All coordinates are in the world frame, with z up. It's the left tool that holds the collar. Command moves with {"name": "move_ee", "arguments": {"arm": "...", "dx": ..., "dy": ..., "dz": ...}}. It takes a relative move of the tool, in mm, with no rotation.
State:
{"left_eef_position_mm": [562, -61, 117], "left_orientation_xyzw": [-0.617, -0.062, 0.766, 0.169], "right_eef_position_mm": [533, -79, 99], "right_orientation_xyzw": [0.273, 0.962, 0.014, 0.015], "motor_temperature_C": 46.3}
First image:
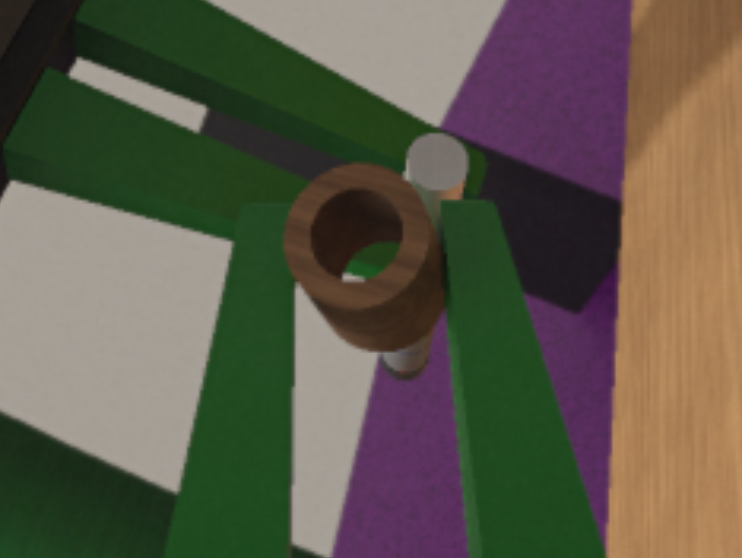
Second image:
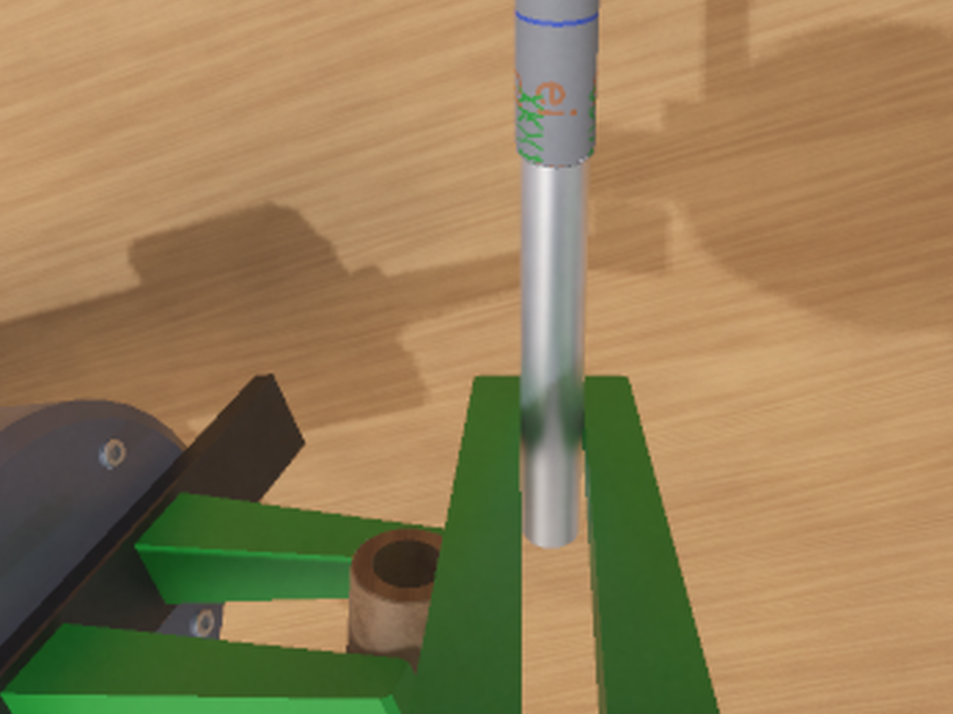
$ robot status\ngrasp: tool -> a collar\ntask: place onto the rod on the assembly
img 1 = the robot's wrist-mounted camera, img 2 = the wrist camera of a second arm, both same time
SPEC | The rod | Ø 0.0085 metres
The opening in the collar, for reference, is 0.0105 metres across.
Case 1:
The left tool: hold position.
{"name": "move_ee", "arguments": {"arm": "left", "dx": 0, "dy": 0, "dz": 0}}
